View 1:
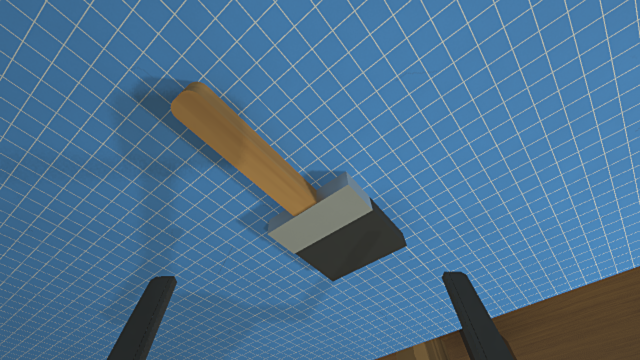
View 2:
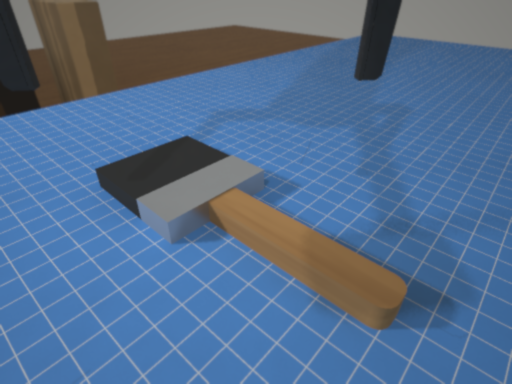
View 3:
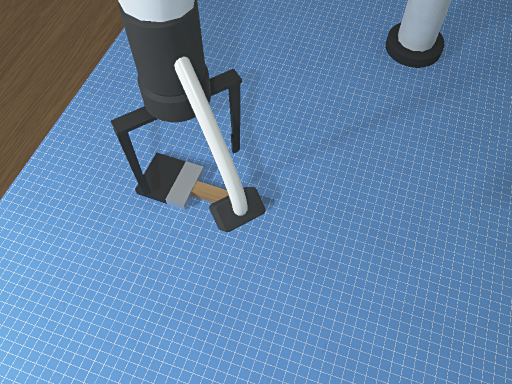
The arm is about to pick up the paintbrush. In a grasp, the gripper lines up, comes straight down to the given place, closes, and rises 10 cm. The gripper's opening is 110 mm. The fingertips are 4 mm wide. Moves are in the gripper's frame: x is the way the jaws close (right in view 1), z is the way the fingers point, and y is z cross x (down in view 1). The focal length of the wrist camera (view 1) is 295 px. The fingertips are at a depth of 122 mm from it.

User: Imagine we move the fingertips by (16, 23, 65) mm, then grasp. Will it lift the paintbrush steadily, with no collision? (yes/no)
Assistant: yes

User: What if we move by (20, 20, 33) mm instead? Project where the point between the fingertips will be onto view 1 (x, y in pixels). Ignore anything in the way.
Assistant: (347, 246)

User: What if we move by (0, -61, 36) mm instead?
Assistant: (310, 100)

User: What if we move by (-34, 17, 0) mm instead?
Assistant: (235, 299)

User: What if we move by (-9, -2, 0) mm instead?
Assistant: (289, 273)
